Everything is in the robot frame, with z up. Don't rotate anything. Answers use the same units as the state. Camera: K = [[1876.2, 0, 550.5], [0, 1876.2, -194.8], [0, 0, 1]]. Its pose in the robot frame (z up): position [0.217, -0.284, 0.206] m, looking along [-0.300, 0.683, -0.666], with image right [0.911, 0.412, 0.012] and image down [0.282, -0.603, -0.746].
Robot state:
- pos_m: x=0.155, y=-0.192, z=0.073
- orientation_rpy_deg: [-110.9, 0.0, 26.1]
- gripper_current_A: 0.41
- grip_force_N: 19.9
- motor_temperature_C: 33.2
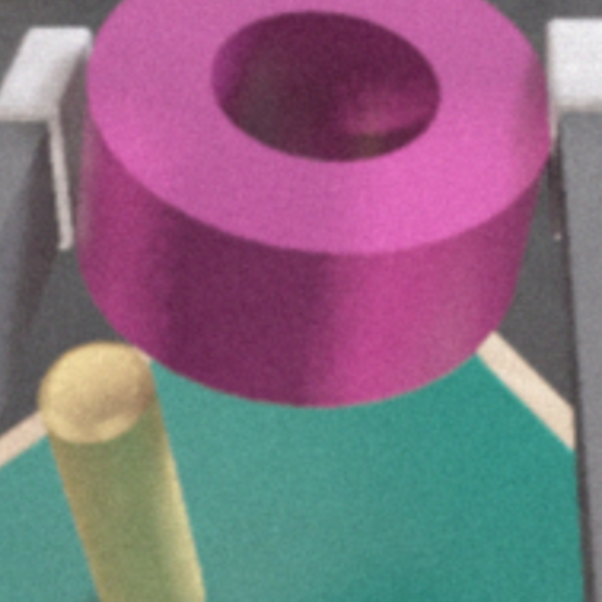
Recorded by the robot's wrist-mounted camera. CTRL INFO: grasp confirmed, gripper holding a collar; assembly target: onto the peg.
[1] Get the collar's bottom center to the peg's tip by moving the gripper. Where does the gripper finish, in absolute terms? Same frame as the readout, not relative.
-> x=0.141, y=-0.207, z=0.061
